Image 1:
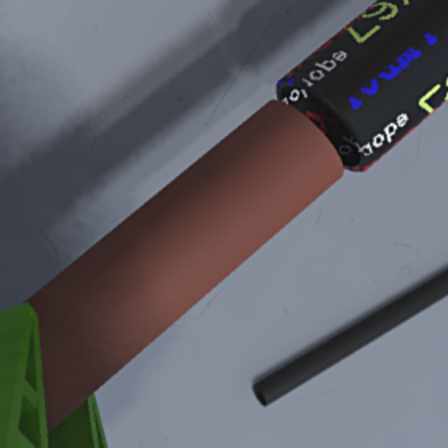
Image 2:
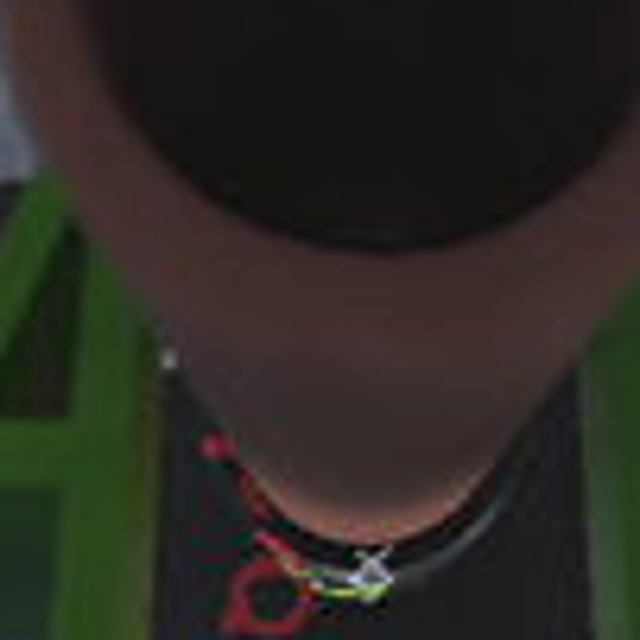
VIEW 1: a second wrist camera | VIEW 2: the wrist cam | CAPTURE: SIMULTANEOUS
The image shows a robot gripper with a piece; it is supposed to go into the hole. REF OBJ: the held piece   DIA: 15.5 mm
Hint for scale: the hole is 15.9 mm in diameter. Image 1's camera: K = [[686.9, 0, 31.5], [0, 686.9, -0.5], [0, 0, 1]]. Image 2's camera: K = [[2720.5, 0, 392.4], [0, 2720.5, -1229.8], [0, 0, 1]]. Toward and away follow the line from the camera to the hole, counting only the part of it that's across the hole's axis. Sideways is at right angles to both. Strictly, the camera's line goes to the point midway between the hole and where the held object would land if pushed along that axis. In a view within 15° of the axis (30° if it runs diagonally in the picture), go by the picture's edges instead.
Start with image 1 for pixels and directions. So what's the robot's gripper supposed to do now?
It's lined up and straight, so push it straight in.
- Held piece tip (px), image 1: [303, 138]
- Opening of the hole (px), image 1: [318, 126]
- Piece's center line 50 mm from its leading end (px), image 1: [54, 348]
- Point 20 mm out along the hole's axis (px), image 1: [225, 204]
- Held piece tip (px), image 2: [367, 370]
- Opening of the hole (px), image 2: [367, 376]
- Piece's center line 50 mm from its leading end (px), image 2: [370, 263]
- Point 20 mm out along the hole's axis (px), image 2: [366, 340]
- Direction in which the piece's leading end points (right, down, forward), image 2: [-0.01, 0.57, 0.82]
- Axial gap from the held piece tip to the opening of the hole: 3 mm
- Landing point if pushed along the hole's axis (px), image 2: [367, 376]
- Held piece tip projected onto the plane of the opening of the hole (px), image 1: [318, 126]
